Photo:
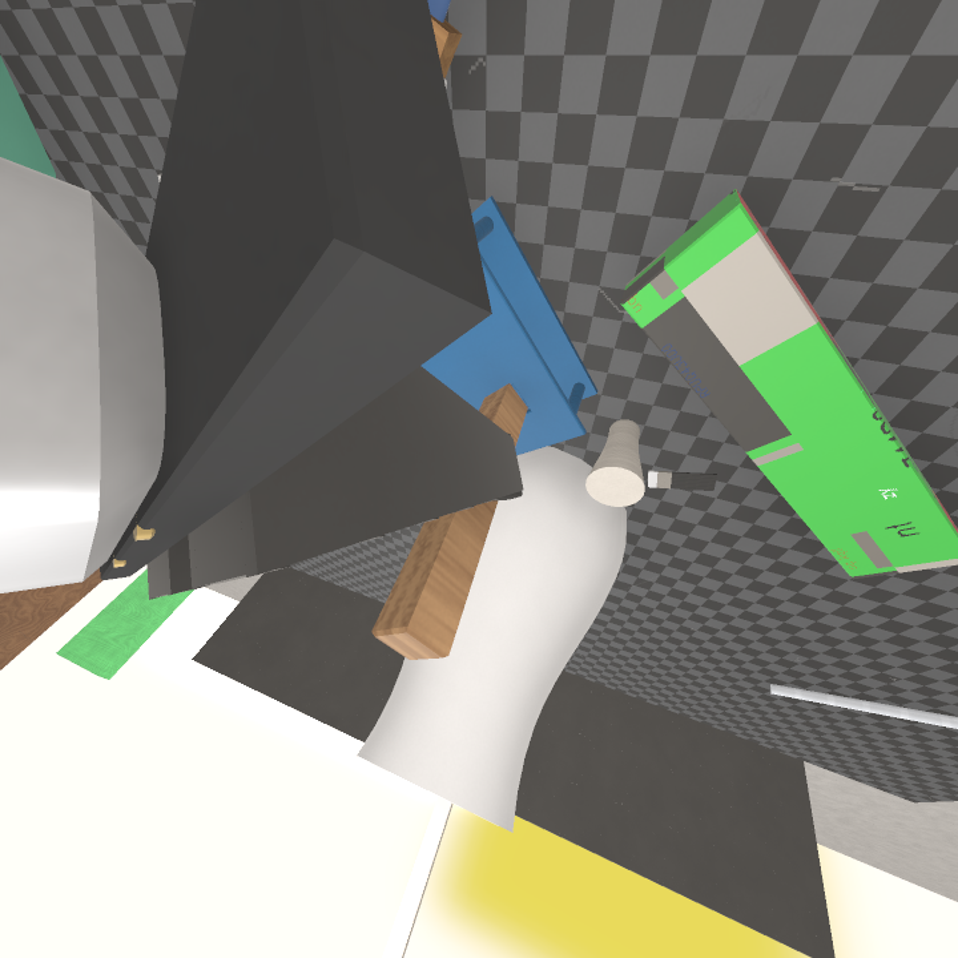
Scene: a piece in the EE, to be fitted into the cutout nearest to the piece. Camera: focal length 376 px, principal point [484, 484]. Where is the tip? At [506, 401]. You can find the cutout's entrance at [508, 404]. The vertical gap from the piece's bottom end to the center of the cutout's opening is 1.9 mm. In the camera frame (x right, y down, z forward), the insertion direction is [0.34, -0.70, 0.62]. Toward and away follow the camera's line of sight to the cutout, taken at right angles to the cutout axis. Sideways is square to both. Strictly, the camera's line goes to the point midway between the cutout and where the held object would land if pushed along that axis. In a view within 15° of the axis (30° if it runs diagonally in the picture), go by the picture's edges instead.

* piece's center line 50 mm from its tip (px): [468, 497]
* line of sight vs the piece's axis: 34°
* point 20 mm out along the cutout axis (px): [491, 437]
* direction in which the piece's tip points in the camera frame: [0.25, -0.68, 0.69]
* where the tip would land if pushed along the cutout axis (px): [508, 398]
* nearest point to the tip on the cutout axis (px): [507, 406]
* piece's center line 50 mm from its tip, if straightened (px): [452, 500]
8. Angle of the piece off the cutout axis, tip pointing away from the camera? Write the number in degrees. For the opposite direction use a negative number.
5
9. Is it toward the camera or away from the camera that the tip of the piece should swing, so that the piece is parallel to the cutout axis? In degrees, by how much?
toward, 5°
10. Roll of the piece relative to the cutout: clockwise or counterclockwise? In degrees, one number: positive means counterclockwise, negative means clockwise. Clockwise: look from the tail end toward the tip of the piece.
3
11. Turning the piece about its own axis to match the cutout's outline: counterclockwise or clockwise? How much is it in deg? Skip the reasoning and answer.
clockwise, 3°
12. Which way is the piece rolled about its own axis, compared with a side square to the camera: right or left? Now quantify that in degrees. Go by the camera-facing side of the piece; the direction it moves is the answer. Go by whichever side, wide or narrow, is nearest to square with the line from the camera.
right, 34°
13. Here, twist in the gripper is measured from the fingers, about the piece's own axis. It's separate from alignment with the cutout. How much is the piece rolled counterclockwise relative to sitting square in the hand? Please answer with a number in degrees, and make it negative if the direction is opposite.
0
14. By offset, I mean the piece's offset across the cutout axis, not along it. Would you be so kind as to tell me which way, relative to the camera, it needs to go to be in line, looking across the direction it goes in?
Away from the camera
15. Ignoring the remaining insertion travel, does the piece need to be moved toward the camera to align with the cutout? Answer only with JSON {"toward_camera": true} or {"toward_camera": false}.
{"toward_camera": false}
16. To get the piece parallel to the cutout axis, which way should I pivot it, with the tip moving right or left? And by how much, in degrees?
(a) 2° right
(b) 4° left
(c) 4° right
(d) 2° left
c
